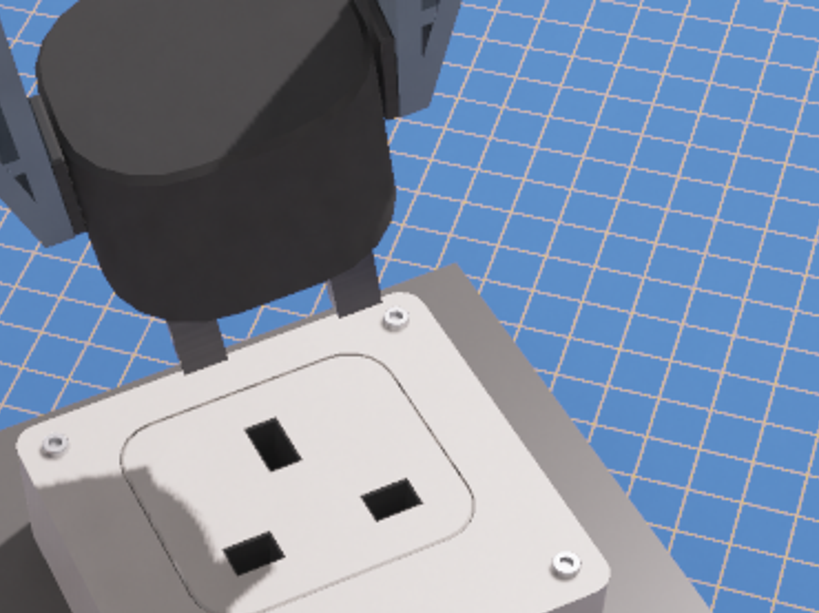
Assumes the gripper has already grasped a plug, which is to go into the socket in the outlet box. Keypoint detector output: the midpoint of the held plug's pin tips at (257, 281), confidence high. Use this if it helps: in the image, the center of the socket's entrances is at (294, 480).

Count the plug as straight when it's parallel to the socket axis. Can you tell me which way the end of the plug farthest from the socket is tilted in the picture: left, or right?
Left

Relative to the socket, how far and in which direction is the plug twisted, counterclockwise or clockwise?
It's twisted 7.0° clockwise.

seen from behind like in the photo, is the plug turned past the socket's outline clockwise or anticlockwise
clockwise

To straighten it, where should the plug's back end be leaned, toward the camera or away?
It should be leaned away from the camera.

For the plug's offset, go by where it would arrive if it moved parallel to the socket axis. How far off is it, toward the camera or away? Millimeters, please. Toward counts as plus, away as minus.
-8.9 mm

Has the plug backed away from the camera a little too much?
Yes

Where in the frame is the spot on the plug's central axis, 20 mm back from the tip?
(232, 183)

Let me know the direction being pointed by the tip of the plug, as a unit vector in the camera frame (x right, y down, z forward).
[0.20, 0.54, 0.82]

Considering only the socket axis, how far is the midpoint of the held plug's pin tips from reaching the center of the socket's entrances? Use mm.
32.9 mm

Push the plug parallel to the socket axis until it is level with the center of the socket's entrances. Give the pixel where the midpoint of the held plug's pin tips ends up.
(264, 434)

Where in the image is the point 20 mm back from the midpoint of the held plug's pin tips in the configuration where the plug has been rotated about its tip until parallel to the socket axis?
(253, 175)

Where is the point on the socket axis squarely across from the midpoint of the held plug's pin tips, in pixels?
(290, 328)
